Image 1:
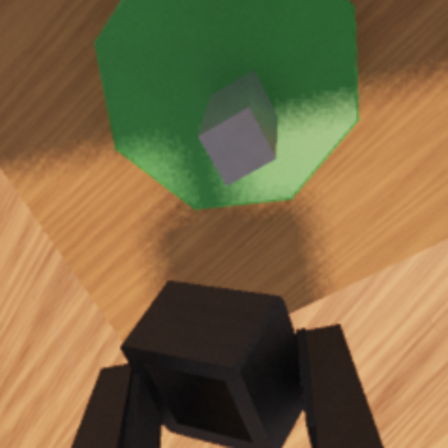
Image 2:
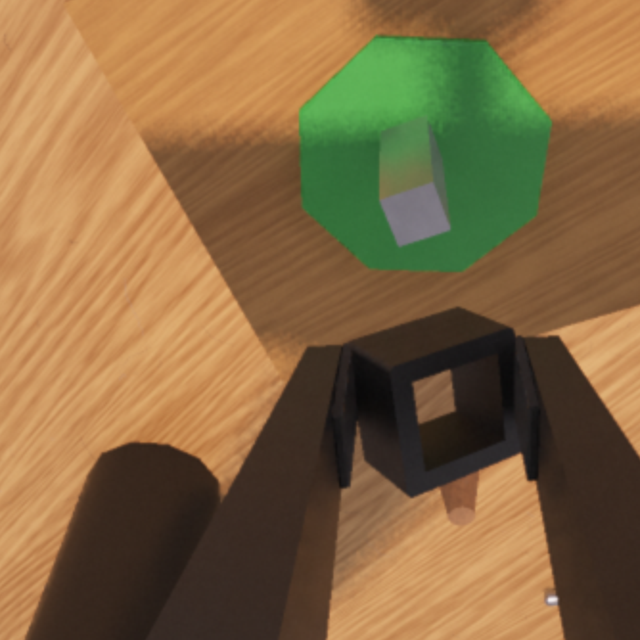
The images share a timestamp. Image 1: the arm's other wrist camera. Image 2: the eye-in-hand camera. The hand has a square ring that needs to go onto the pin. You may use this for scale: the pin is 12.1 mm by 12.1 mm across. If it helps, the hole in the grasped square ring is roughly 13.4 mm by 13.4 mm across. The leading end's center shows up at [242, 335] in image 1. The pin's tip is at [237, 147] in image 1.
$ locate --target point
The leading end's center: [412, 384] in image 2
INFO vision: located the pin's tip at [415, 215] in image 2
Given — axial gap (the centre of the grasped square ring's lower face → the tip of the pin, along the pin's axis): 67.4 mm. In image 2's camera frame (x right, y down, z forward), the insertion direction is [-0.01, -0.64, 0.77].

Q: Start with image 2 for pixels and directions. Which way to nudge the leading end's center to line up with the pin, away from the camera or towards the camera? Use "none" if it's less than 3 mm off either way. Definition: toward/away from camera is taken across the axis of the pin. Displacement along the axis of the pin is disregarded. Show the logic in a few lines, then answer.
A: Image 2: leading end at [412, 384], pin at [415, 215]
Image 1: leading end at [242, 335], pin at [237, 147]
Let g be the gap along the axis, d the offset away from image 2's camera, and s the offset to the right in image 2
s ≈ -2.0 mm
In image 2 it looks 24.5 mm out along the axis: 0.47 g + 0.88 d + 0.01 s = 24.5
In image 1 it looks 25.7 mm out along the axis: 0.28 g - 0.9 d + 0.34 s = 25.7
Solving: g = 67.6 mm, d = -8.3 mm
So: Away

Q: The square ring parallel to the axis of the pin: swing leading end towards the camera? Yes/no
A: Yes

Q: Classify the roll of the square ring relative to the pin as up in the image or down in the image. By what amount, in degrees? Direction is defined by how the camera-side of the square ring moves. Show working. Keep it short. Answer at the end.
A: Across its leading end, its midline runs from [404, 322] to [420, 442]
Matched to the pin, that would run from [387, 330] to [435, 434]
So it's rolled about 17° up in the image
So: Up, 17 degrees

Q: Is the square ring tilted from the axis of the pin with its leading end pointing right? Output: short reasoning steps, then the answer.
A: Leading end at [412, 384]
10 mm back along its center line: [448, 405]
If it were straight, that would be at [414, 429]
The difference has a component of 35.3 px right
At about 7.2 px/mm, that's 35.3 / 7.2 = 4.9 mm
Its back end leans asin(4.9 / 10) = 29° that way, so its leading end points left
So: No

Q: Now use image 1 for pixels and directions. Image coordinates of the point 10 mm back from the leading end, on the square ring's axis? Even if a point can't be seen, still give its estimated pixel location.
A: [210, 386]

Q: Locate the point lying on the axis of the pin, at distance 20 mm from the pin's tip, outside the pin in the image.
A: [232, 178]

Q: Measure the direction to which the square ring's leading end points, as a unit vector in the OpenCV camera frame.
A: [0.47, -0.75, 0.46]

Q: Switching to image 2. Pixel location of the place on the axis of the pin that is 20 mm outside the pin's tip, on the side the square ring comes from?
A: [418, 264]

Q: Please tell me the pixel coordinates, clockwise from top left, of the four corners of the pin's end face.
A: [379, 200], [433, 182], [450, 230], [398, 246]

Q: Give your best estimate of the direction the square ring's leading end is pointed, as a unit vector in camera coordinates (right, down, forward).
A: [-0.49, -0.30, 0.82]

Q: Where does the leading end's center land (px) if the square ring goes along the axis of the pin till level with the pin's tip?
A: [404, 179]

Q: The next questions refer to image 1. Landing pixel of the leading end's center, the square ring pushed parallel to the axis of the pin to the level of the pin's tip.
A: [254, 184]

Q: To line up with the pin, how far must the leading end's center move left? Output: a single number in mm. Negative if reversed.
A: +4.5

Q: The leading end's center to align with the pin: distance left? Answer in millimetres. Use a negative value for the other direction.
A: +4.5
